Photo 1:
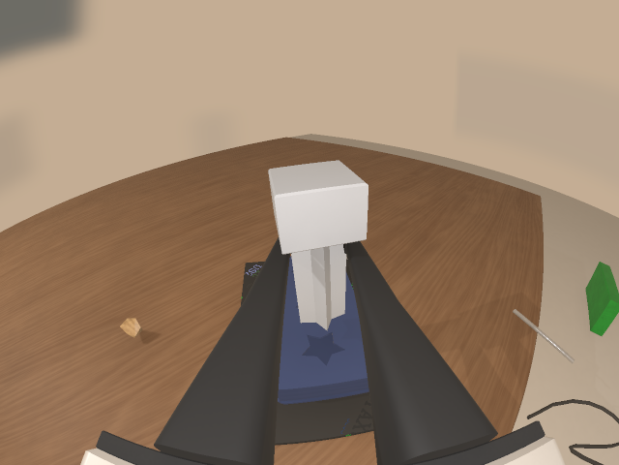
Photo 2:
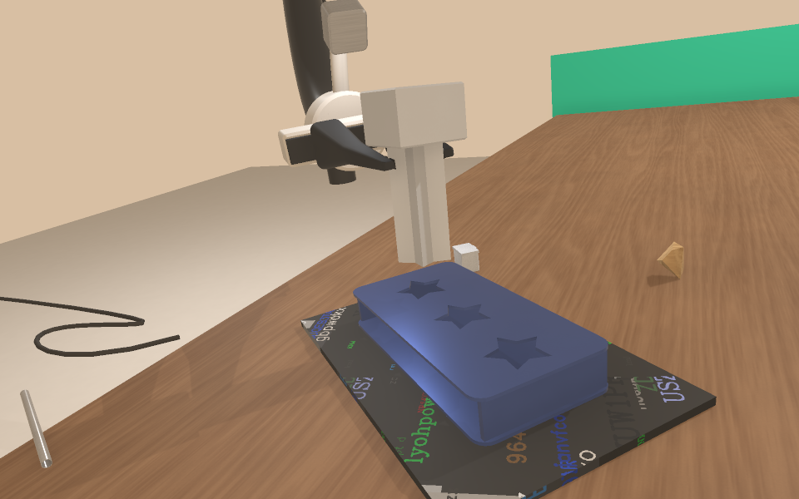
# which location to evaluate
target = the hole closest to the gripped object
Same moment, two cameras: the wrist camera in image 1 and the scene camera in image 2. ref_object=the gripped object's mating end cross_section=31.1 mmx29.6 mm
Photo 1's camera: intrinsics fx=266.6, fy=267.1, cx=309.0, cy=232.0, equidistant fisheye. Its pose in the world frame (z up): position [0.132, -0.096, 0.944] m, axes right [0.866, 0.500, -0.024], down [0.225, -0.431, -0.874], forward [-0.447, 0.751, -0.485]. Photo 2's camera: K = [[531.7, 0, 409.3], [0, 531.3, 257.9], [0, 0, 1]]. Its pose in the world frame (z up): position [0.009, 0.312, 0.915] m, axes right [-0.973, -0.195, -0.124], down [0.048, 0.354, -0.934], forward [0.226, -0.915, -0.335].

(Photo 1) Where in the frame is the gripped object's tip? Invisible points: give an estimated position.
(321, 313)
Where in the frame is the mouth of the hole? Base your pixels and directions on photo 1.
(322, 347)
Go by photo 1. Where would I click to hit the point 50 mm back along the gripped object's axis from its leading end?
(317, 254)
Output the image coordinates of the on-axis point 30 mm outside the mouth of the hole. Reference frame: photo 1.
(322, 320)
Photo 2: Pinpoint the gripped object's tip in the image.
(425, 258)
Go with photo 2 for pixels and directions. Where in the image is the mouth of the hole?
(422, 288)
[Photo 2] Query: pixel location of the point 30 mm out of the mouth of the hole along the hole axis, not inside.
(416, 243)
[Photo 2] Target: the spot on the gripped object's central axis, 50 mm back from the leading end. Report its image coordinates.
(418, 175)
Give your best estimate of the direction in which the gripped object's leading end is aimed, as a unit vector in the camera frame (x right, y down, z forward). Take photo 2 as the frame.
[0.09, 0.95, 0.30]
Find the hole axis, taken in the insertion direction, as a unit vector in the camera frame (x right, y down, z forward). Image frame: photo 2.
[0.12, 0.93, 0.33]
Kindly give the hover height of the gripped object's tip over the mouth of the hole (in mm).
23.8 mm
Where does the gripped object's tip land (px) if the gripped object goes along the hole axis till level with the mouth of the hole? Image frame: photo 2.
(429, 294)
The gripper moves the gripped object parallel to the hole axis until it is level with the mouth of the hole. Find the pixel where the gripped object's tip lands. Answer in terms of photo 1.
(321, 334)
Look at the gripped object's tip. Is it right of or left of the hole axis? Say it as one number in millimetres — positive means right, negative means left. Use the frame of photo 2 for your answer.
4.3
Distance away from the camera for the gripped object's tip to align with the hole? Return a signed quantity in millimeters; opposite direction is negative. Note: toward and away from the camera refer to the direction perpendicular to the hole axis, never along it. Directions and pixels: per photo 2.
11.5
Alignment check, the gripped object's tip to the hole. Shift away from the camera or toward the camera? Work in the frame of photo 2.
away
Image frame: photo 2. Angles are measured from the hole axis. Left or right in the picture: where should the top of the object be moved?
Left
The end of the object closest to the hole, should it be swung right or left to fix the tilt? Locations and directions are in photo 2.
It should be swung right.
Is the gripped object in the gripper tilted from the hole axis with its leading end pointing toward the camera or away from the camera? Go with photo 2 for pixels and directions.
toward
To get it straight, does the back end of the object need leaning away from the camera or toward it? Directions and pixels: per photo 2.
Toward the camera
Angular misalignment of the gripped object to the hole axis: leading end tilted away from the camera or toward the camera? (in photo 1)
away
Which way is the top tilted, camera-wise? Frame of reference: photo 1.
Toward the camera.
